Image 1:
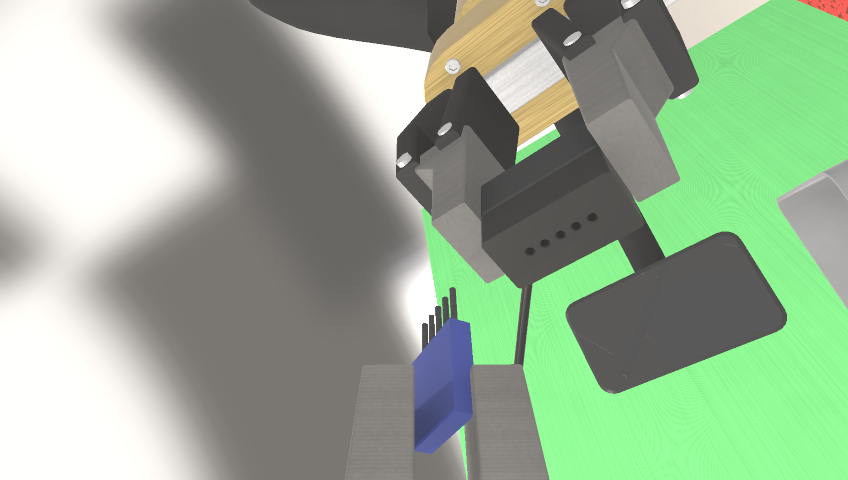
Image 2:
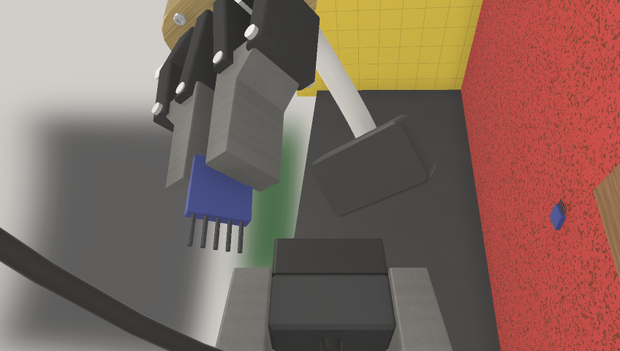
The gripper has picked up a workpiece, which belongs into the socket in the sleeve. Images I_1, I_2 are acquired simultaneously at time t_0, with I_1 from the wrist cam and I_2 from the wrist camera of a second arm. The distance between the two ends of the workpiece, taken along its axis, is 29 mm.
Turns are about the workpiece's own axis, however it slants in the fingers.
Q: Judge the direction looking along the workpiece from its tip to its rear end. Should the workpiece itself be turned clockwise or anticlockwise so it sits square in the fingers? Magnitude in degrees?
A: 24 degrees clockwise
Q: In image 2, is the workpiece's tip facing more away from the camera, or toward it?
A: Toward
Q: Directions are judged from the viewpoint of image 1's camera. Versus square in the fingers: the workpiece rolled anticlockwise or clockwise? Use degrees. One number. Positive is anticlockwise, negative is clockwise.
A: -24
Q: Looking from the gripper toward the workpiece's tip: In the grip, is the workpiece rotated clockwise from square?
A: Yes
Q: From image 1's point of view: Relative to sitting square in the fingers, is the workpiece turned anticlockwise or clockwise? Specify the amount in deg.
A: 24 degrees clockwise
